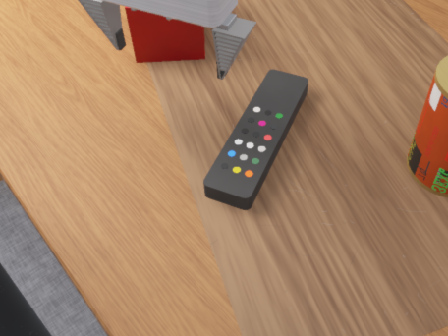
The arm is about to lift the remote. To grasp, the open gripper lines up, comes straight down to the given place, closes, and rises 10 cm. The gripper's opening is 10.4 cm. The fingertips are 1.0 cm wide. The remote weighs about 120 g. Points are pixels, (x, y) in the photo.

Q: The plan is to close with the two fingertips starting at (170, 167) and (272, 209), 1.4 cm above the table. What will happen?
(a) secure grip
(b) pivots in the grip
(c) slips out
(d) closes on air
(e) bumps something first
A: a
